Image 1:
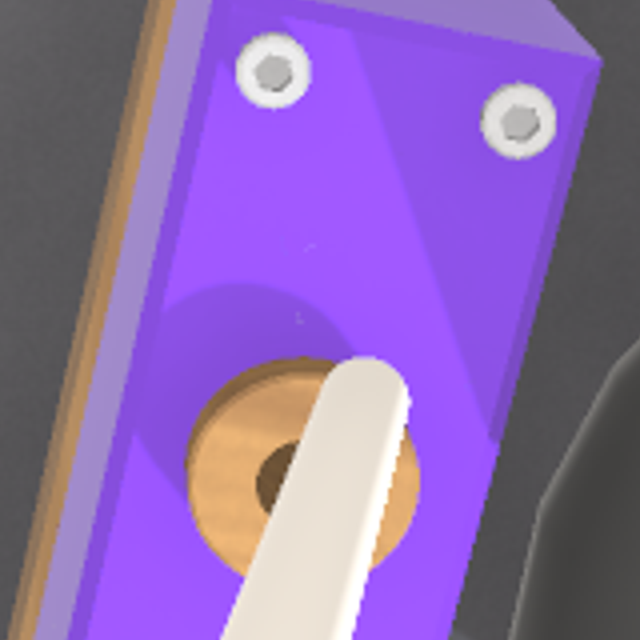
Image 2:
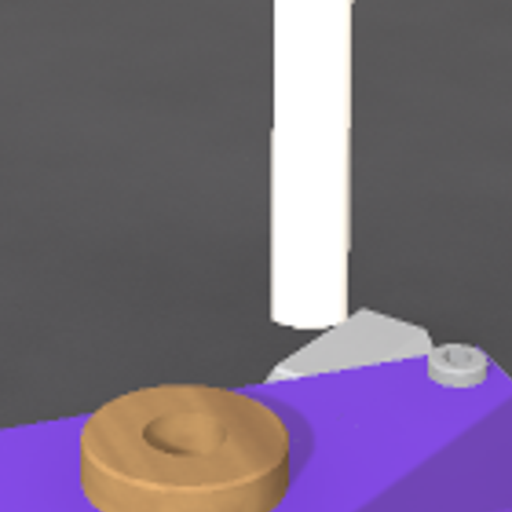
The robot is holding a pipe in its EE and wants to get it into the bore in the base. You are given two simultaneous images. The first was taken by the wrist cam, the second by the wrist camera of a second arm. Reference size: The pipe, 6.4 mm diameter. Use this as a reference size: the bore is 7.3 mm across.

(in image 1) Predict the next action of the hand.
Tilt the pipe's rear end 8.0° right and 8.0° away from the camera, pivoting on its leading end. Shift the pipe 6.0 mm left and 9.0 mm away from the camera. Then push it straight in.
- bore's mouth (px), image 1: (303, 485)
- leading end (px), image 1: (364, 400)
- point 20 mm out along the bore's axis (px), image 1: (325, 584)
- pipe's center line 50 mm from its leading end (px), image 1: (299, 600)
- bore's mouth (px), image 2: (185, 433)
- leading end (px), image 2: (309, 316)
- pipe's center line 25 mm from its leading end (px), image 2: (312, 26)
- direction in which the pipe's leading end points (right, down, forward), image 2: [0.00, 0.97, 0.23]
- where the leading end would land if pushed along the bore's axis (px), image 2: (306, 419)
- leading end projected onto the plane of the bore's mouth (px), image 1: (351, 358)
